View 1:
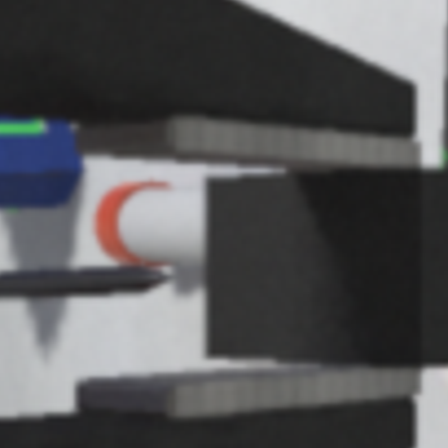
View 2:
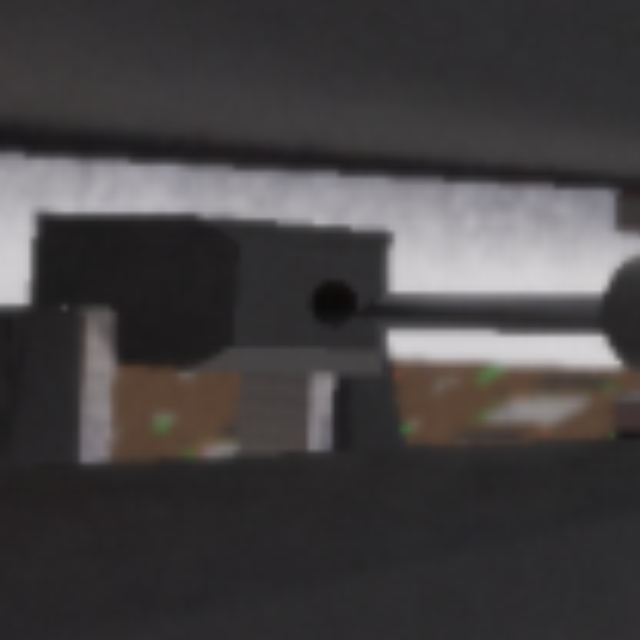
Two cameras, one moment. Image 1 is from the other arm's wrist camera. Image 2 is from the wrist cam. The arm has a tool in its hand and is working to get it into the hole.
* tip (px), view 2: (360, 312)
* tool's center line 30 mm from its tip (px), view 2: (599, 313)
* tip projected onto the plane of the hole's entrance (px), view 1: (233, 278)
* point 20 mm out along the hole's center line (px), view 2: (486, 312)
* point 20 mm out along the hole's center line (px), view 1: (98, 246)
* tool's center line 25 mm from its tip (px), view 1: (16, 285)
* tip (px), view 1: (170, 278)

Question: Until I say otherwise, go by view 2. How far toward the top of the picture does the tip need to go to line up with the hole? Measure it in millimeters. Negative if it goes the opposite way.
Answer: 1
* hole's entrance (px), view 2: (334, 303)

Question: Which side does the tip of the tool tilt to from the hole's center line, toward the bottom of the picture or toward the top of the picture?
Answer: down
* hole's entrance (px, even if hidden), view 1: (237, 245)

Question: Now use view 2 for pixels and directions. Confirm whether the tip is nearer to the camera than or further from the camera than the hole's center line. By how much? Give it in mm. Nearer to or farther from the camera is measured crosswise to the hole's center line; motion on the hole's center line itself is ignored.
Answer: nearer, 3 mm

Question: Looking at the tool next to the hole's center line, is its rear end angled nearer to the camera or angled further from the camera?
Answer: nearer

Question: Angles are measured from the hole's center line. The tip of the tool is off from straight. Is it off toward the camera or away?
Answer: away
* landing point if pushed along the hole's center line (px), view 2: (297, 308)
